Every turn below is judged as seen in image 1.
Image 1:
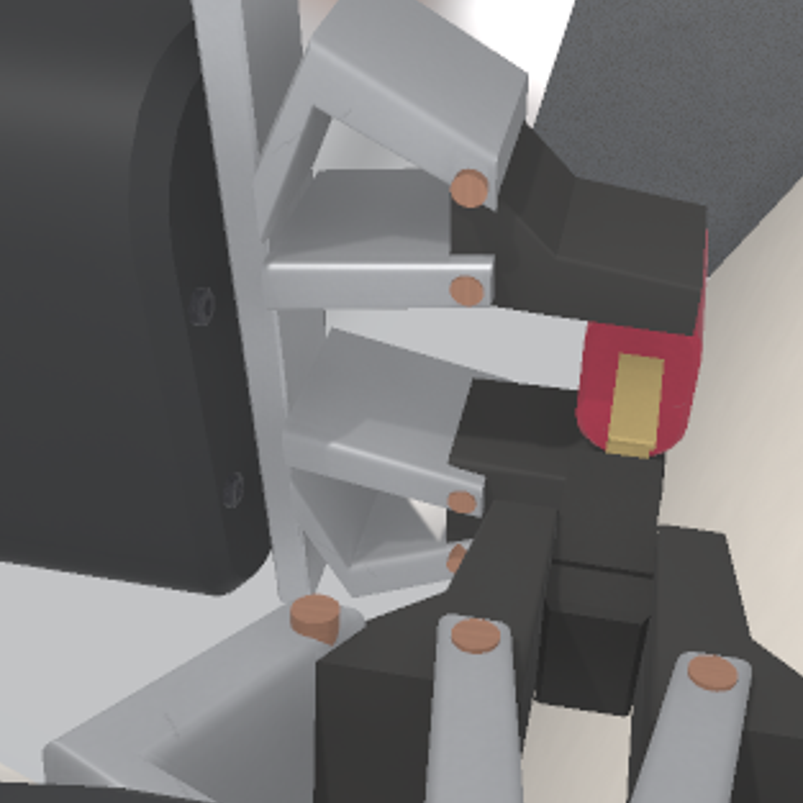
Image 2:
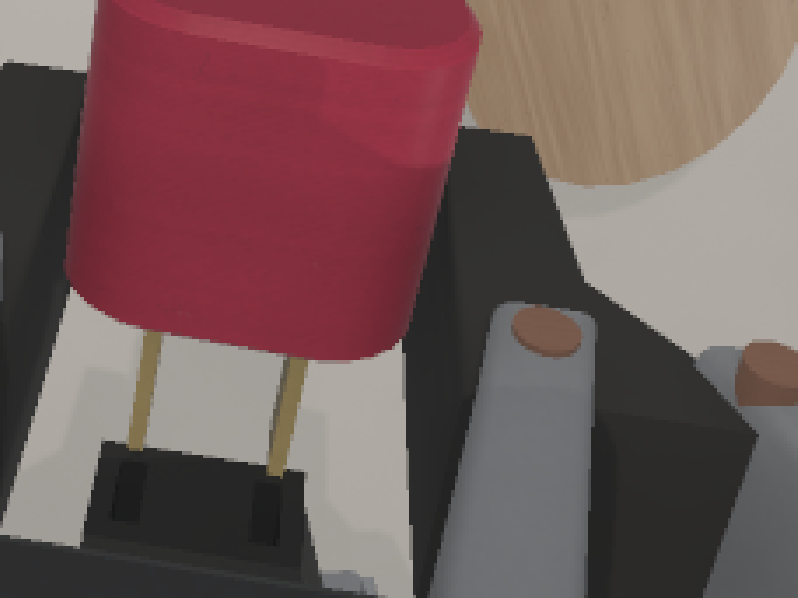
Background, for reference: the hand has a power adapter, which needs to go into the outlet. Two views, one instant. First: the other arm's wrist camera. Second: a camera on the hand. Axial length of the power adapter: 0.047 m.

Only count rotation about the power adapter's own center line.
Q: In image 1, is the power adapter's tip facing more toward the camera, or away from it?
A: Toward

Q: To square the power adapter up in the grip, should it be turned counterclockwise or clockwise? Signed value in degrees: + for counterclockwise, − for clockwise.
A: 0

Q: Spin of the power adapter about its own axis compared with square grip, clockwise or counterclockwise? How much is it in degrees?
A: 0°
